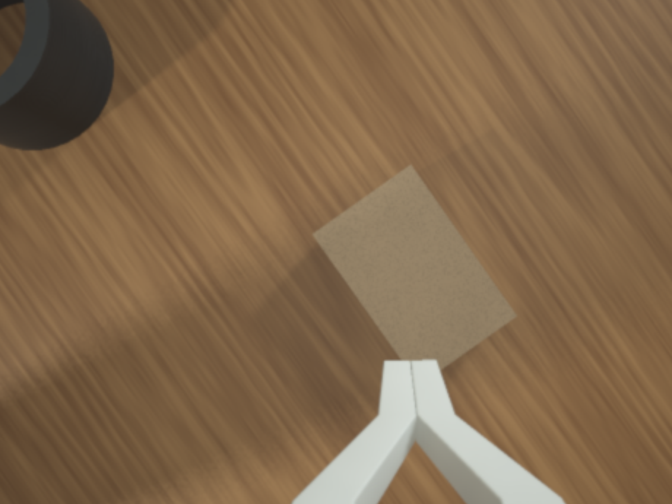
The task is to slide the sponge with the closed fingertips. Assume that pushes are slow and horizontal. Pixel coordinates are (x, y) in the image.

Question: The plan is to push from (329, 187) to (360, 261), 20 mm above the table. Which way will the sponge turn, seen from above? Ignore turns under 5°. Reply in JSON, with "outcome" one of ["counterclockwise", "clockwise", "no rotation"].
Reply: {"outcome": "counterclockwise"}
